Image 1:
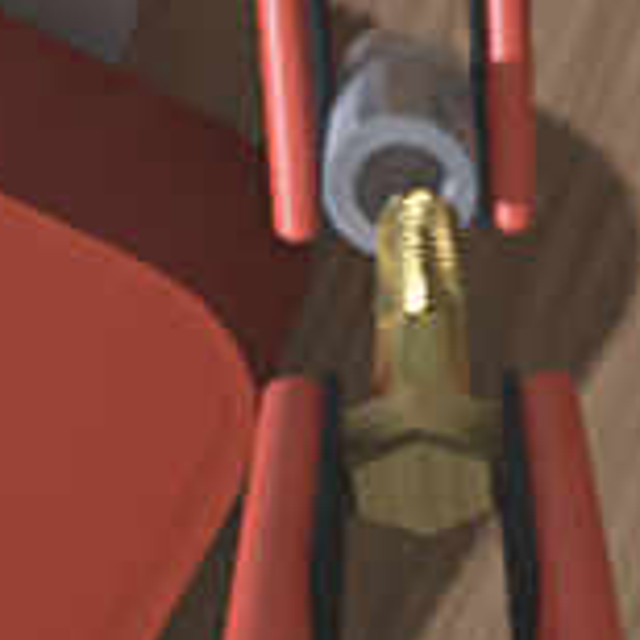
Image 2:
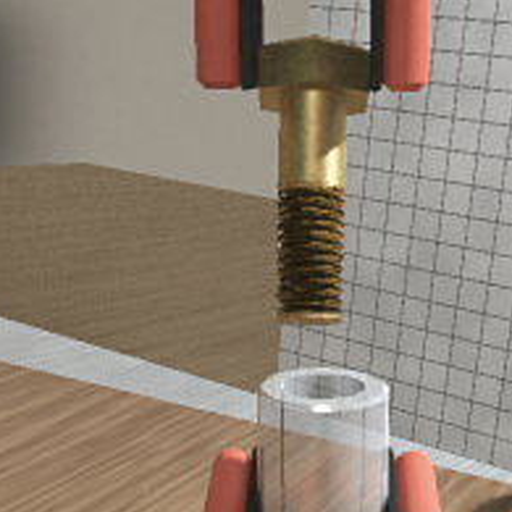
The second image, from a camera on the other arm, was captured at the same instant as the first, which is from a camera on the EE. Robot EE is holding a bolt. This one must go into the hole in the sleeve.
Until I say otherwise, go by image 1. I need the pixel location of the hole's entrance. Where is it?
(402, 189)

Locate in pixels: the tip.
(420, 219)

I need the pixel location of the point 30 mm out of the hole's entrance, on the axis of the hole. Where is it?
(401, 390)

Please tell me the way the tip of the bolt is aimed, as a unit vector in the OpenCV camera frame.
[-0.04, -0.72, 0.69]

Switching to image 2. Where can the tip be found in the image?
(308, 321)

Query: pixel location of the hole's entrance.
(323, 385)

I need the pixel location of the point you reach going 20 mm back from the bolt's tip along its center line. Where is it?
(313, 91)

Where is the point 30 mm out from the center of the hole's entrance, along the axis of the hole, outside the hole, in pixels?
(324, 20)

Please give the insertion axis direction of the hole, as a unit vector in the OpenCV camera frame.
[-0.01, 0.96, 0.29]

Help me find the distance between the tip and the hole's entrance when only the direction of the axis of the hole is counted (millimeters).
5.7 mm

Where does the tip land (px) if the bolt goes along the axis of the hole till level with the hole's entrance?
(308, 385)

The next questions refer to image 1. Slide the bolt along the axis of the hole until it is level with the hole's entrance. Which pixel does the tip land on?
(419, 188)

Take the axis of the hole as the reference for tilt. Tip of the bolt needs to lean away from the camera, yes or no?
Yes

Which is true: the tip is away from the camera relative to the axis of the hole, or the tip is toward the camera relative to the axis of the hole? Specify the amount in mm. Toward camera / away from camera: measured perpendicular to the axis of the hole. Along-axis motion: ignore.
Toward, 0.1 mm

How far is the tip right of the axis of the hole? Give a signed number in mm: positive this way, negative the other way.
1.2

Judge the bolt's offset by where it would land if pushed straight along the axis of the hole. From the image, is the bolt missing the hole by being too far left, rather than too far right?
No

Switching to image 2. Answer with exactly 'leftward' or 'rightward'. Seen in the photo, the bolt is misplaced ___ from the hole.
leftward

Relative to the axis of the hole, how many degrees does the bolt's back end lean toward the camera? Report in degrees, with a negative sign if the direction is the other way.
-21

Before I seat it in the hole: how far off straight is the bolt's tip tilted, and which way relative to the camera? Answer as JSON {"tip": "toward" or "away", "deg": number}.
{"tip": "toward", "deg": 21}
